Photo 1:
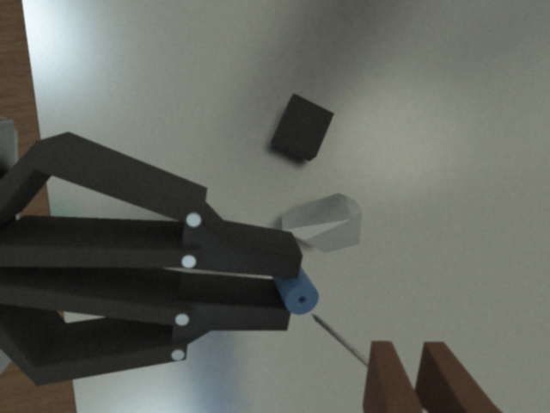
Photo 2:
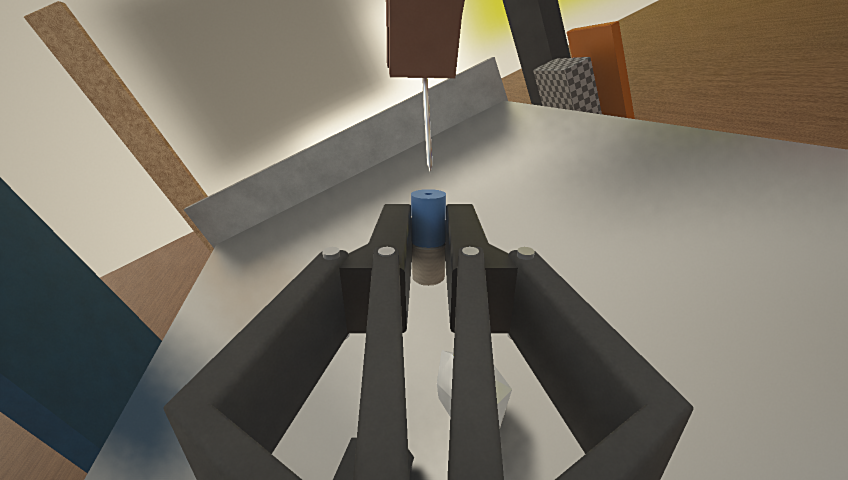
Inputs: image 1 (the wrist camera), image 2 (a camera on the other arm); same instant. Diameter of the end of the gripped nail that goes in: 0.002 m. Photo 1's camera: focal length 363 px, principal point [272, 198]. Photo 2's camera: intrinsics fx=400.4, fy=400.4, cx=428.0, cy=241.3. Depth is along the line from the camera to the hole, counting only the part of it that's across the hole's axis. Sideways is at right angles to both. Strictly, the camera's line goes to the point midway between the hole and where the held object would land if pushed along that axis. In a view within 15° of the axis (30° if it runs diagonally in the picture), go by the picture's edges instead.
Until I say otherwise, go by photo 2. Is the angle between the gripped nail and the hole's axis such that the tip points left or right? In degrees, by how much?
right, 3°
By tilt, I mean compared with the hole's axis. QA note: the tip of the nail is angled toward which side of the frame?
Right
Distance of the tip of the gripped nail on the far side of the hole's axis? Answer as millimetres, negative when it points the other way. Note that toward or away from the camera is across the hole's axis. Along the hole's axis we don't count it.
1.0
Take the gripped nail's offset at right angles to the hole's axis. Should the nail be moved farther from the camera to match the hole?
No
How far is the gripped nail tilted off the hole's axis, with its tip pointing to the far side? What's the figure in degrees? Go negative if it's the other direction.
-16
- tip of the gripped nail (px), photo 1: [311, 313]
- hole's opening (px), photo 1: [302, 299]
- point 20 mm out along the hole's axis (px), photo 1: [322, 335]
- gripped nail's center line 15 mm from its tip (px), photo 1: [339, 338]
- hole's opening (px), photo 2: [428, 193]
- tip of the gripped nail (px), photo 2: [430, 172]
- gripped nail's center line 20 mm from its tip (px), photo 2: [426, 114]
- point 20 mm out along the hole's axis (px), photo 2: [428, 137]
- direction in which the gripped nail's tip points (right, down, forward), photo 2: [0.06, 0.99, 0.12]
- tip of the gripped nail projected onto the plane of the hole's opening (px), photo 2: [430, 193]
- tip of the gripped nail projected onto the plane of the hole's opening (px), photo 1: [304, 301]
